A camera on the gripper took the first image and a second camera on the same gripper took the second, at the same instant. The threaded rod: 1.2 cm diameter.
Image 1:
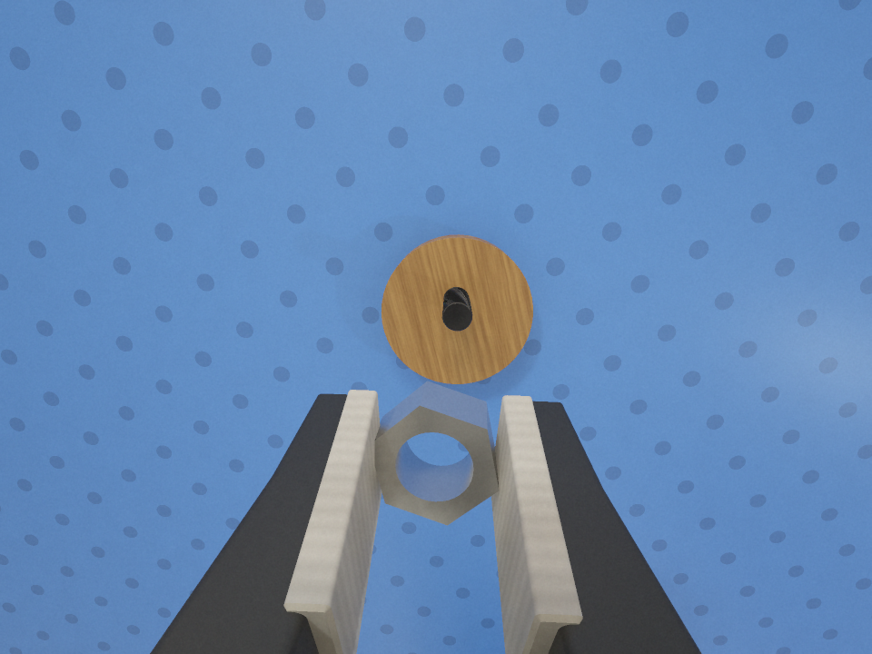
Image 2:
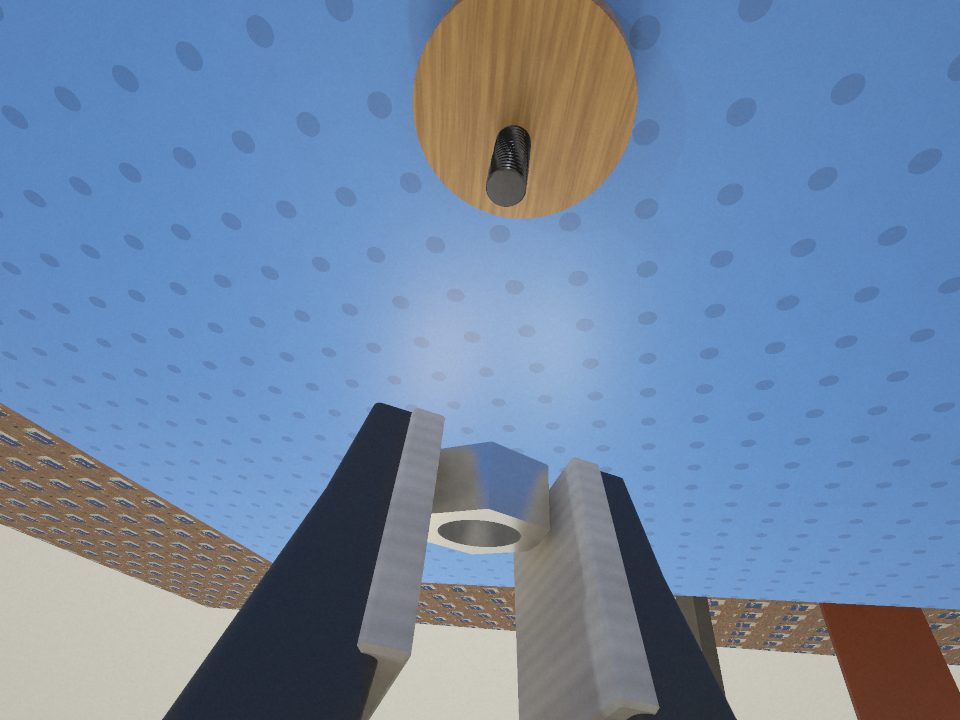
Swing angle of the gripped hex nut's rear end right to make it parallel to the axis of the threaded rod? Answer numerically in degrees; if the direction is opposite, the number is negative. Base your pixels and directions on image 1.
+4
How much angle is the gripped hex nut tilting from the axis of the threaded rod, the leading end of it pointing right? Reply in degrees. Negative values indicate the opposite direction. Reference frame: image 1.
+4
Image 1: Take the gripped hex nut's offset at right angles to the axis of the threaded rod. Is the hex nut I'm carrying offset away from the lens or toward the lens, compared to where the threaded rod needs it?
It's offset toward the lens.
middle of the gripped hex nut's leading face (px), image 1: (439, 435)
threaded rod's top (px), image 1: (457, 317)
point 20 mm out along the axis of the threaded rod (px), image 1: (458, 333)
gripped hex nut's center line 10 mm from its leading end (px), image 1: (434, 467)
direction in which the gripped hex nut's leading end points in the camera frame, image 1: [0.10, -0.26, 0.96]
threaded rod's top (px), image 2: (505, 189)
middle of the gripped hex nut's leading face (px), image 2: (483, 471)
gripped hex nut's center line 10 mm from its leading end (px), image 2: (479, 533)
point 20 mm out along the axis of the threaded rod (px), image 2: (499, 228)
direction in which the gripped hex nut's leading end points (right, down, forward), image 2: [0.07, -0.78, 0.62]
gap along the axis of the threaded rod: 87 mm
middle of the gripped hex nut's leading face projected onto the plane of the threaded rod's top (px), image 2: (517, 199)
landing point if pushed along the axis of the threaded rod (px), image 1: (445, 312)
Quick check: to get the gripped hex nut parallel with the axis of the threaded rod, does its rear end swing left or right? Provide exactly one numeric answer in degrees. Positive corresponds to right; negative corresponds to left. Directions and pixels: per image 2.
-3
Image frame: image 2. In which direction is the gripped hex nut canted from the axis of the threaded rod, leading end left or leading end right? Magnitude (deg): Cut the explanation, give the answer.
left, 3 degrees
